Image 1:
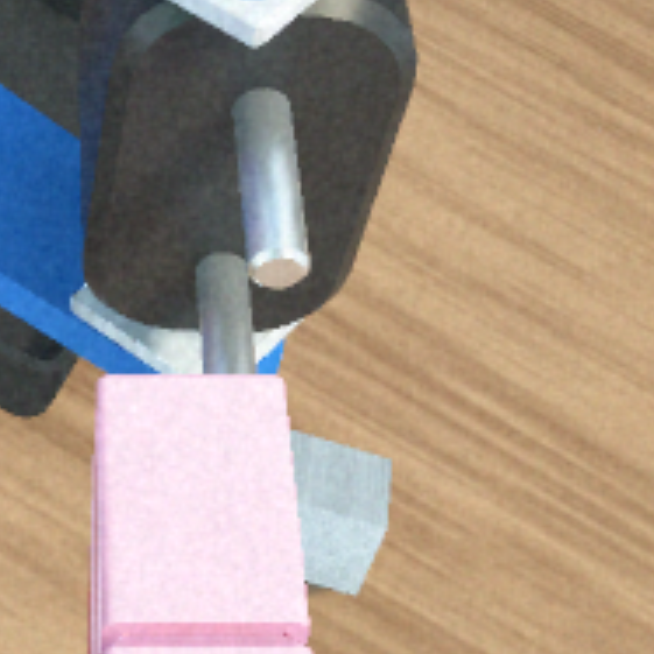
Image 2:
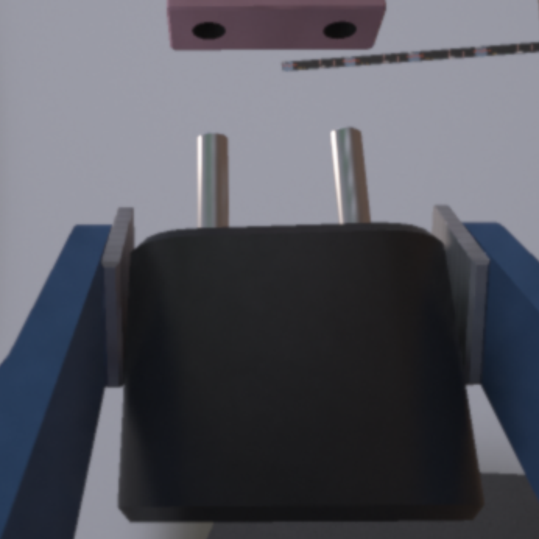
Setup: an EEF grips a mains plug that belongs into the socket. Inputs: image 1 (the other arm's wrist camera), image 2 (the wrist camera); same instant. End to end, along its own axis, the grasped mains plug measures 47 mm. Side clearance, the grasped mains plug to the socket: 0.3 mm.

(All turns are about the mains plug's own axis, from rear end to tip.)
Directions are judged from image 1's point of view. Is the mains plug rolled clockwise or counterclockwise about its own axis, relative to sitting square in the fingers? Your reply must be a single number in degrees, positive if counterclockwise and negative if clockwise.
-5
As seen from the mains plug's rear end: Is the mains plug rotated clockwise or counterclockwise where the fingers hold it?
counterclockwise
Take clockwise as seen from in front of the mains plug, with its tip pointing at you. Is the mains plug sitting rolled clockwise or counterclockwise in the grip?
clockwise
